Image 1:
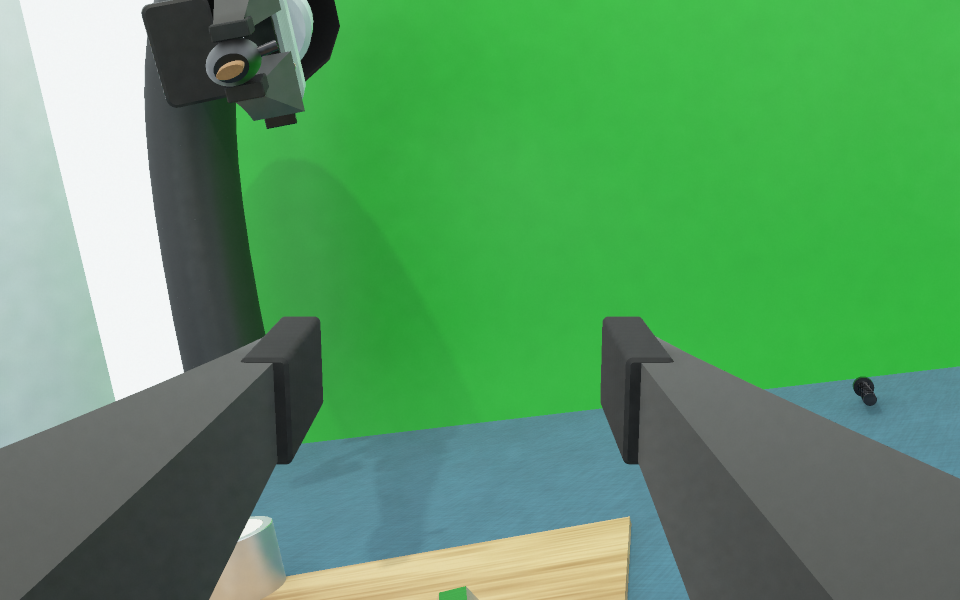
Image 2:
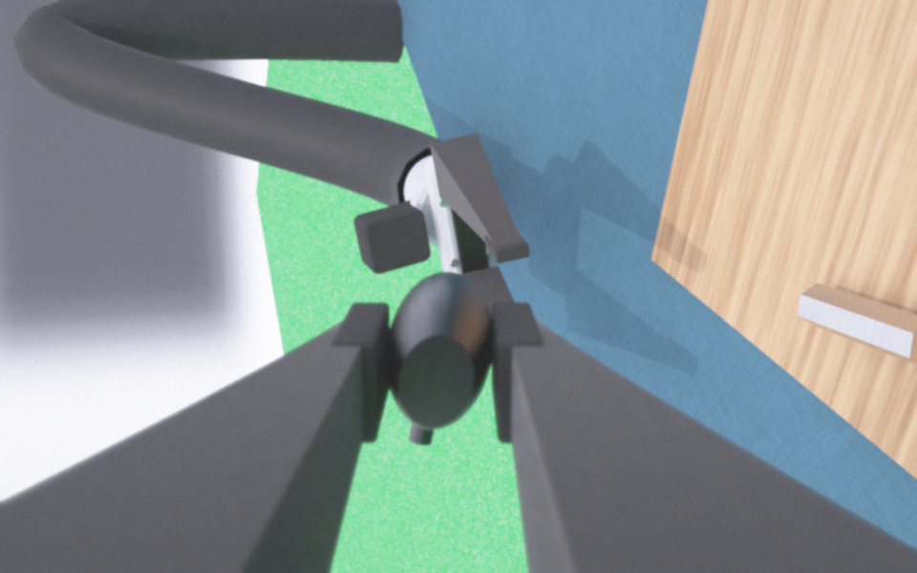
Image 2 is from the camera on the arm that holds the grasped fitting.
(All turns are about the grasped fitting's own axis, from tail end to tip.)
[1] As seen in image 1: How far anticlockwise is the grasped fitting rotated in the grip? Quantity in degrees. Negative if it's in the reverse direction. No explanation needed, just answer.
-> 11

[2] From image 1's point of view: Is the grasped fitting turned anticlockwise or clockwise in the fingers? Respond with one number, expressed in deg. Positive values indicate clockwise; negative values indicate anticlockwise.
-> -11

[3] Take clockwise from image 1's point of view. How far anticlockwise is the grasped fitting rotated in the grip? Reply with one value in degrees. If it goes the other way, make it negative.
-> 11
